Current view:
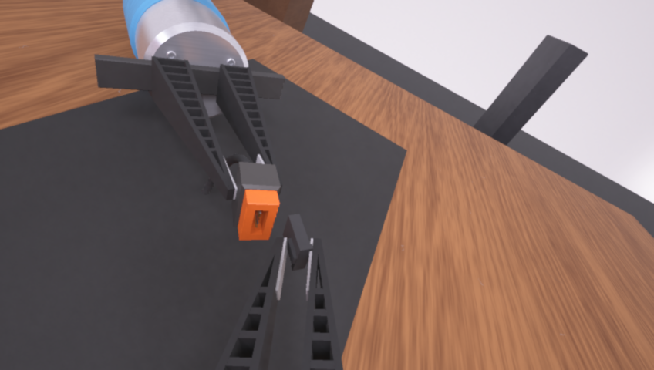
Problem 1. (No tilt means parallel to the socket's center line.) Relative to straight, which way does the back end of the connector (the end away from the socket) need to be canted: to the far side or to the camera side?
Camera side
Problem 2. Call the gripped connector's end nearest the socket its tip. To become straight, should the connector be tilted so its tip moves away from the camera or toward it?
It should be tilted so its tip moves away from the camera.
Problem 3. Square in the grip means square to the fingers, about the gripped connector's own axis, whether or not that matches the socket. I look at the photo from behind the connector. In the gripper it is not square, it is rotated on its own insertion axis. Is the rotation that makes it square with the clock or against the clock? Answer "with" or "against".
against
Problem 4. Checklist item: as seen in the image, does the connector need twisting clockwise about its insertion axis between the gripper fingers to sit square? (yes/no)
No
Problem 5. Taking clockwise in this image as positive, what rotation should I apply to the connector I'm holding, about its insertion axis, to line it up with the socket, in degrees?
+4°
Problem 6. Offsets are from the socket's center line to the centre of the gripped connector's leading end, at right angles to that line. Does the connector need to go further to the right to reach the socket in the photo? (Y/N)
N
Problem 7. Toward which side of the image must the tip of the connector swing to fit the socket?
Right
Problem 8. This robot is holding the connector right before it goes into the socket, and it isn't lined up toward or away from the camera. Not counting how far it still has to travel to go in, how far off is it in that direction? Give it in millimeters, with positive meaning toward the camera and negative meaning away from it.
-3.3 mm
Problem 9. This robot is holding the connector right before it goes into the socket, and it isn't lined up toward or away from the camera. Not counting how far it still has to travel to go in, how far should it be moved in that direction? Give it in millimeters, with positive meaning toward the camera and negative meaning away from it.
+3.3 mm
